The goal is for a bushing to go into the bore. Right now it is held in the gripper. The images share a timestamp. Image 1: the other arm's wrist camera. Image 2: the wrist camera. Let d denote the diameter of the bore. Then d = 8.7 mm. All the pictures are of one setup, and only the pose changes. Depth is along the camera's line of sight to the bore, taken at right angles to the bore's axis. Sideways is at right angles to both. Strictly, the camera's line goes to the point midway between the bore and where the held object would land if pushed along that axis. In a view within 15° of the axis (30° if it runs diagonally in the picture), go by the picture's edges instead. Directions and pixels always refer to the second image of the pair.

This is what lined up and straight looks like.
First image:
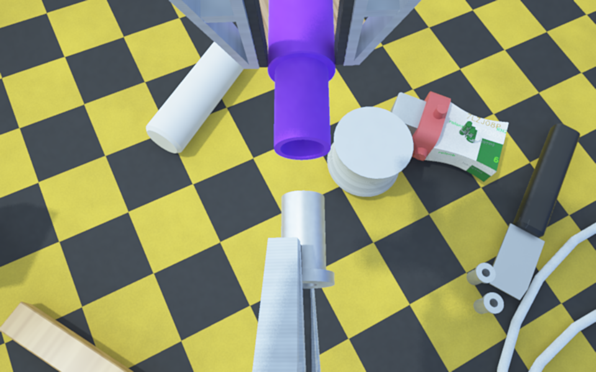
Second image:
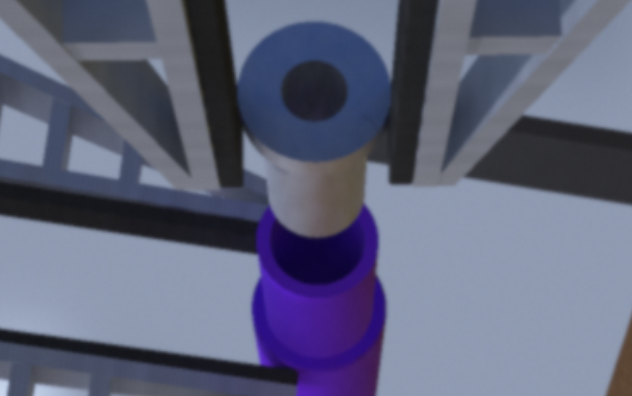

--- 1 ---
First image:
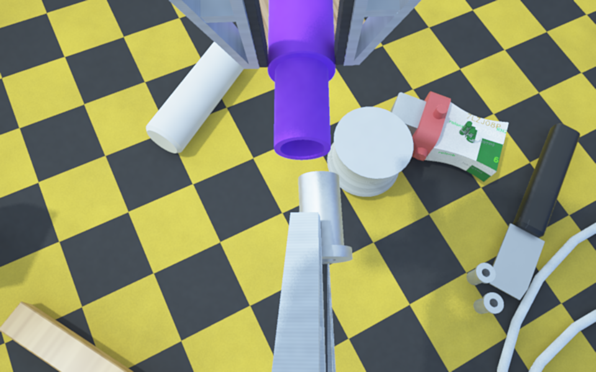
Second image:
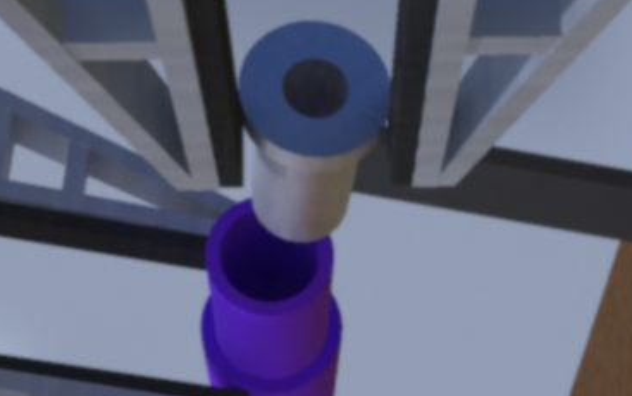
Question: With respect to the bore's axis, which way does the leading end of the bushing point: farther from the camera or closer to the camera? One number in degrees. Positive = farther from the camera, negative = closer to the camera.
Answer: -1.7
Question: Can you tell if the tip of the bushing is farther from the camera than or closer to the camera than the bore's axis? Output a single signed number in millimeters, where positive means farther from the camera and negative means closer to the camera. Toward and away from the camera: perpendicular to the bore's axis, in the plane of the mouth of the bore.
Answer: +3
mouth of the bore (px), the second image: (269, 254)
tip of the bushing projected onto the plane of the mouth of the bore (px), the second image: (299, 224)
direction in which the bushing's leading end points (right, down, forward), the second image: [-0.11, 0.25, 0.96]

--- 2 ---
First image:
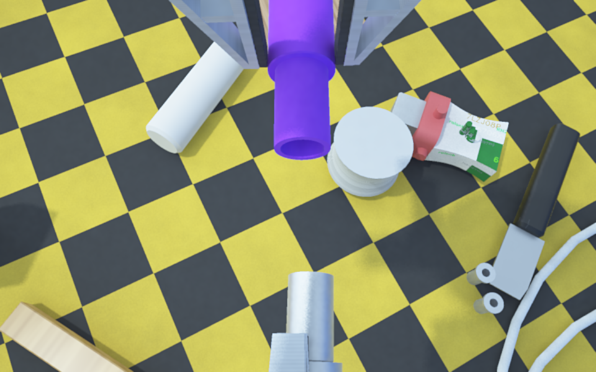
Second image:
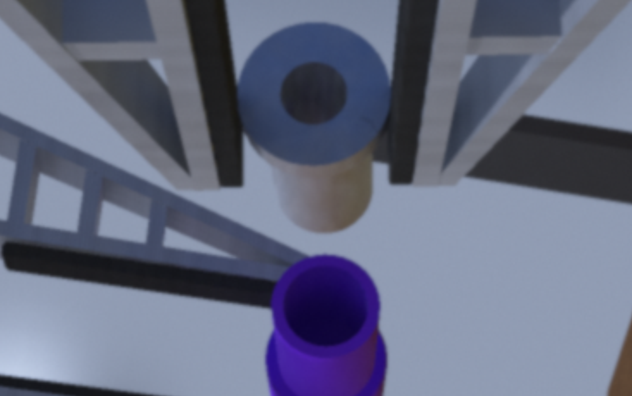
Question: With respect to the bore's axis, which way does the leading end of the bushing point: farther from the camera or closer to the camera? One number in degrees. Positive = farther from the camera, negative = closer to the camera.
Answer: +1.7
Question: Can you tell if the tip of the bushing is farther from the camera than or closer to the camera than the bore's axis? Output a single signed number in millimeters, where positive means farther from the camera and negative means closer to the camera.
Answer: +1
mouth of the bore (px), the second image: (325, 305)
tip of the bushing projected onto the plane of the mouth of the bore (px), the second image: (325, 293)
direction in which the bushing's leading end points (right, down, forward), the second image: [0.03, 0.17, 0.99]

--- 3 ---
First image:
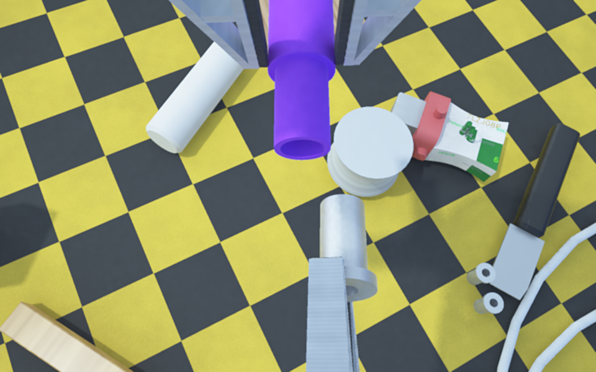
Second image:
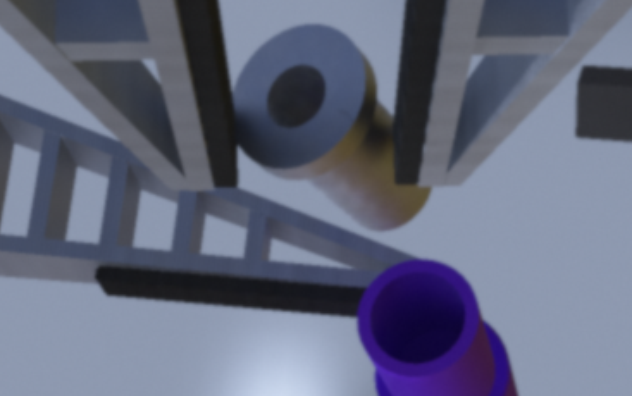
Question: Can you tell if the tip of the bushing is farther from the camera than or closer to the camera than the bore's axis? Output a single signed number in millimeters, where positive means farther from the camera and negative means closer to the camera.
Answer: +7
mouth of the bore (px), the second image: (417, 317)
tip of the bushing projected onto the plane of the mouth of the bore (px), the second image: (409, 241)
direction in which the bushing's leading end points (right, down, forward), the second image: [0.43, 0.16, 0.89]
